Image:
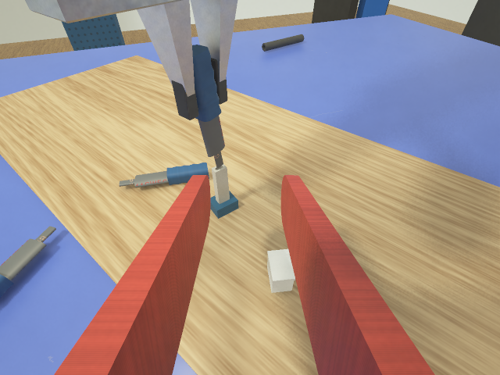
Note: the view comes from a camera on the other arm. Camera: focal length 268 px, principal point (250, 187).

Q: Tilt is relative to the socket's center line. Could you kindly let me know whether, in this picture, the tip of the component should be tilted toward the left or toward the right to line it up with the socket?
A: The tip should be tilted toward the left.
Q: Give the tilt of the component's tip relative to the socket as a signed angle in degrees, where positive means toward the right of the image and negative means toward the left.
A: +5°
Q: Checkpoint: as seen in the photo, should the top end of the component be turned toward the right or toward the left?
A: right
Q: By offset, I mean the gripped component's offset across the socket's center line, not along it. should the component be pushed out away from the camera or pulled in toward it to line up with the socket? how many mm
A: pushed out away from the camera, 1.5 mm
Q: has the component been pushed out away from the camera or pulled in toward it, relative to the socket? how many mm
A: pulled in toward the camera, 1.5 mm
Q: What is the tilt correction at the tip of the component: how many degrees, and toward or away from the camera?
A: 3° toward the camera
